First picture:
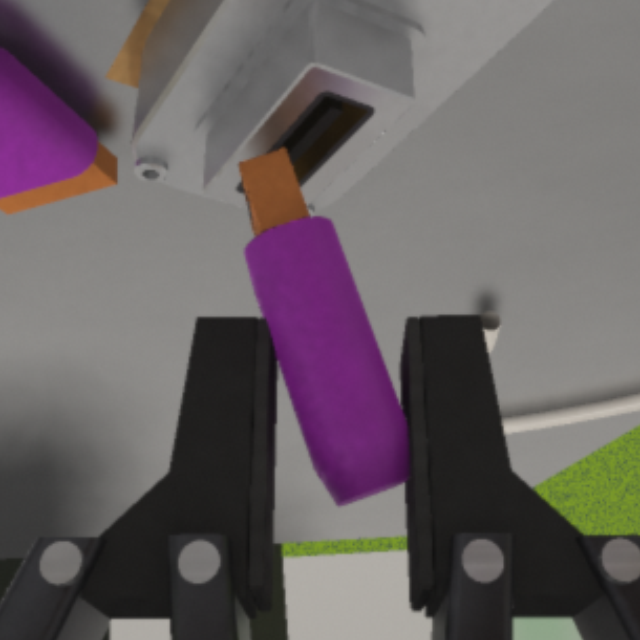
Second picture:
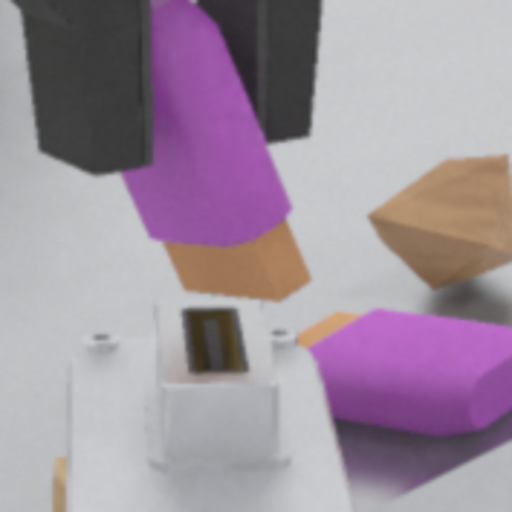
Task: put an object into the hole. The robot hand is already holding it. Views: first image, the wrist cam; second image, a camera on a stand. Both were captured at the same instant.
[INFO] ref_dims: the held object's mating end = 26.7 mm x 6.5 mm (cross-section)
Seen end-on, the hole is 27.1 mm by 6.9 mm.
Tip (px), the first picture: [266, 190]
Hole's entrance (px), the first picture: [301, 152]
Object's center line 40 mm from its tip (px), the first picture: [361, 460]
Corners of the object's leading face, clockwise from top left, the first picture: [237, 162], [285, 146], [290, 213], [251, 226]
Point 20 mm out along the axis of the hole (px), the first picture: [299, 271]
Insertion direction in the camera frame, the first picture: [0.00, -0.87, 0.50]
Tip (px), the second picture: [246, 286]
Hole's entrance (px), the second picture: [214, 339]
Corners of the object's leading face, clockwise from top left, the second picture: [184, 292], [216, 271], [313, 280], [279, 303]
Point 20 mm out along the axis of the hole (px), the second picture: [213, 207]
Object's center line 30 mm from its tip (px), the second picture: [165, 100]
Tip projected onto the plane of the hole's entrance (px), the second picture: [246, 336]
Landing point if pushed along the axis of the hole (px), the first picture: [268, 146]
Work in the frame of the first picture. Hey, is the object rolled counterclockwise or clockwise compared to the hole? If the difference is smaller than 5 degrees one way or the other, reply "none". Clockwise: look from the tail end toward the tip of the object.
Counterclockwise
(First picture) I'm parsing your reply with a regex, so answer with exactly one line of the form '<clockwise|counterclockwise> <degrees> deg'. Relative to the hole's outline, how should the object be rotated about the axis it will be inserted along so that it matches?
clockwise 31 deg
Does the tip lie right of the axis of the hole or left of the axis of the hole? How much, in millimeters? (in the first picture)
Left, 5 mm
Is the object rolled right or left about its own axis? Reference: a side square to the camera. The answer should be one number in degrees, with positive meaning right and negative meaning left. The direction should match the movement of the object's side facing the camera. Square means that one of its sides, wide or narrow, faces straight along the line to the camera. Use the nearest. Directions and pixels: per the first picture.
4
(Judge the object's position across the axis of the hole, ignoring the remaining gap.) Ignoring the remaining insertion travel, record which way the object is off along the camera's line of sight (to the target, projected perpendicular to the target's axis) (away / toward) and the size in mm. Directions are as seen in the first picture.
Toward, 1 mm
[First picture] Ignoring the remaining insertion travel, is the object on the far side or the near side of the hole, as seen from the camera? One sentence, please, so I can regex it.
It is on the near side.
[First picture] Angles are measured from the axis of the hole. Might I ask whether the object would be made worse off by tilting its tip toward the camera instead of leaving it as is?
Yes
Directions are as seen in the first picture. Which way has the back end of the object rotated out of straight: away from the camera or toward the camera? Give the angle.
Away from the camera, 11°
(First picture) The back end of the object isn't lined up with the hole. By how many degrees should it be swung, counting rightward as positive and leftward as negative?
-20°
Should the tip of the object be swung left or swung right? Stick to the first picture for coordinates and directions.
It should be swung right.
